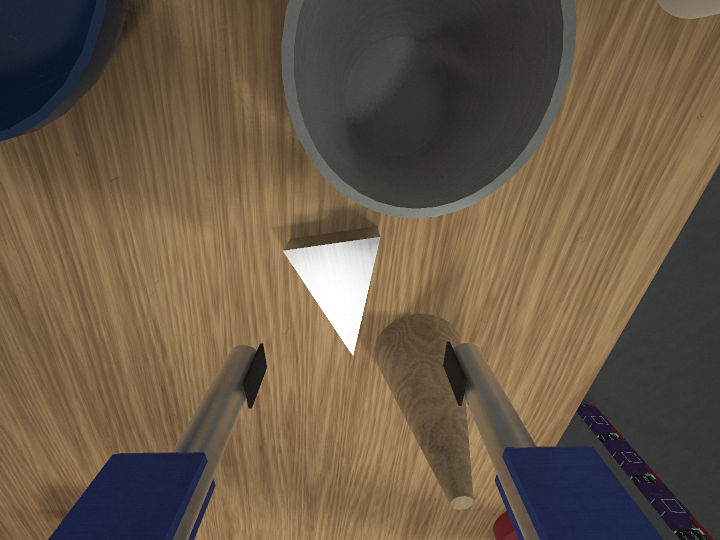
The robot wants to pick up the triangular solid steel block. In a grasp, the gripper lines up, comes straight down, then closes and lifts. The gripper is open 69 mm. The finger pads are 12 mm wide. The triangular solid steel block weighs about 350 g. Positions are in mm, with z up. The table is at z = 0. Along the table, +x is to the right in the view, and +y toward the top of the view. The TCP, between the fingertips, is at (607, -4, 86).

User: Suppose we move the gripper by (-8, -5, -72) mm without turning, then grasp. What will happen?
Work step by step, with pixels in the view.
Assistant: Open fingertips: (285, 282) and (397, 281)
Their height above the table: 13 mm
Way in: clear.
The fingers overlap it by 7 mm from their tips.
Width at the pads: 39 mm
Once gripped, the pads press on it about 20° from head-on.
Weight: about 350 g
Center of mass: (340, 278), 1 mm horizontally from the middle of where it's gripped
The pads can hold that.
Answer: It's held firmly, and lifts cleanly.

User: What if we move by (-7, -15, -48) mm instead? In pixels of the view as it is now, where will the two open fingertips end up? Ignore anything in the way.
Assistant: (279, 316) and (404, 315)

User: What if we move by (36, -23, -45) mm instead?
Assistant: (358, 332) and (481, 331)

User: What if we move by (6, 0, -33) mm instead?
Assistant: (295, 309) and (437, 308)

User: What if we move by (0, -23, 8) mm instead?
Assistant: (268, 414) and (443, 412)

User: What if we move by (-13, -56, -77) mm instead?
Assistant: (287, 344) and (386, 343)

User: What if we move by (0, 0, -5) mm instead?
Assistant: (269, 346) and (440, 344)

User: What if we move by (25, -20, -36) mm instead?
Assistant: (337, 338) and (467, 337)

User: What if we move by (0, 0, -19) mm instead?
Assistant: (277, 325) and (432, 324)
